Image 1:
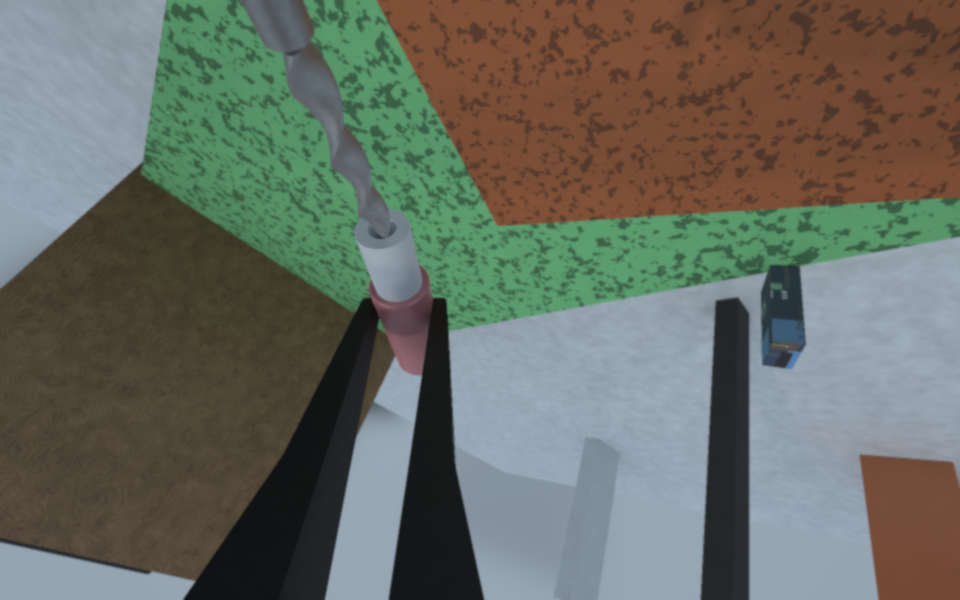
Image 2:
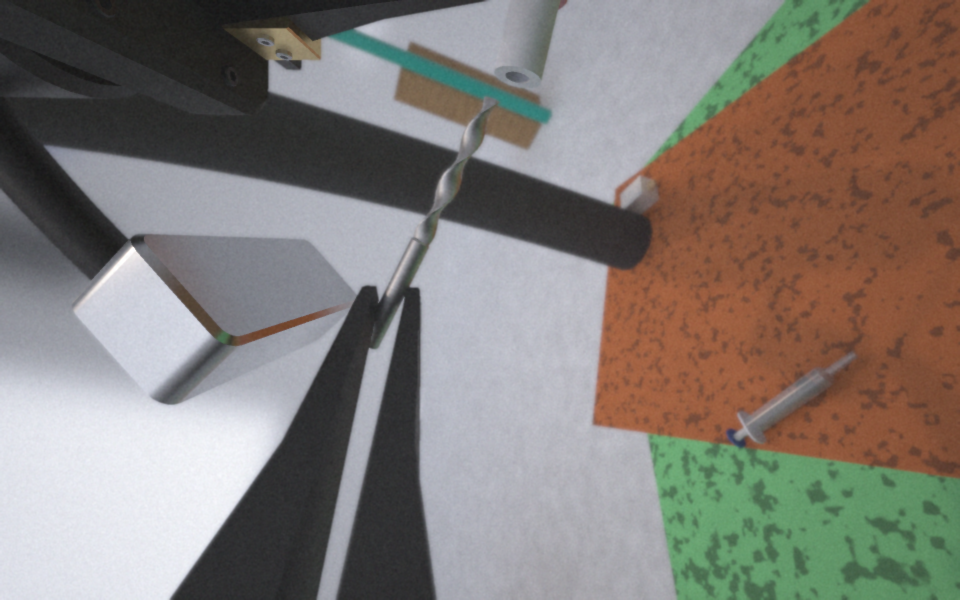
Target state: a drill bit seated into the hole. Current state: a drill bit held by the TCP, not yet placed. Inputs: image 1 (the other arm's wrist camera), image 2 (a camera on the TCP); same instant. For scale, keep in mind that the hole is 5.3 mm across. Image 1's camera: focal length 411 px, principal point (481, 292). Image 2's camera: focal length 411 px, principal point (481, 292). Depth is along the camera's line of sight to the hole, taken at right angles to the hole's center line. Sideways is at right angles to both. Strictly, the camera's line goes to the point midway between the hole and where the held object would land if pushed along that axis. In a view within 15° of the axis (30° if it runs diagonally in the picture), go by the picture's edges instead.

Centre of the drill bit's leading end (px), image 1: (380, 226)
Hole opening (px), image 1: (382, 228)
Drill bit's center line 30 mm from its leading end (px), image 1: (308, 76)
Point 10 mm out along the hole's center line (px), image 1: (368, 185)
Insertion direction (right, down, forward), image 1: [0.02, 0.58, 0.81]
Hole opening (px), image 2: (517, 77)
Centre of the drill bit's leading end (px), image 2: (491, 99)
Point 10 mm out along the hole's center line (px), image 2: (506, 125)
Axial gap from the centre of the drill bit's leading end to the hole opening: 4.9 mm
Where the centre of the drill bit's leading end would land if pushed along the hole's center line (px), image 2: (497, 76)
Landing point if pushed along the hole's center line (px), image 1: (386, 246)
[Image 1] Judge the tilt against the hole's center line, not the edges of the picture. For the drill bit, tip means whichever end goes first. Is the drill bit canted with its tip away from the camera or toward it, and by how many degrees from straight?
Tip away from the camera, 15°
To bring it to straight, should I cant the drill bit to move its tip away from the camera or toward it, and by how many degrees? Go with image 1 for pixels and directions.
Tip toward the camera, 15°
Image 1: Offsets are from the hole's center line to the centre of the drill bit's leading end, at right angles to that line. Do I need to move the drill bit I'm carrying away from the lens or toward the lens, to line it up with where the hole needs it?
I need to move it away from the lens.
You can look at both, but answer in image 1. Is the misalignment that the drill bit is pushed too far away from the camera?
No
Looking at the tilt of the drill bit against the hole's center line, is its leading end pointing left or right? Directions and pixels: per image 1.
Right
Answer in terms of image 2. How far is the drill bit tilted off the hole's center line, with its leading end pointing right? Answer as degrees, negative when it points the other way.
15
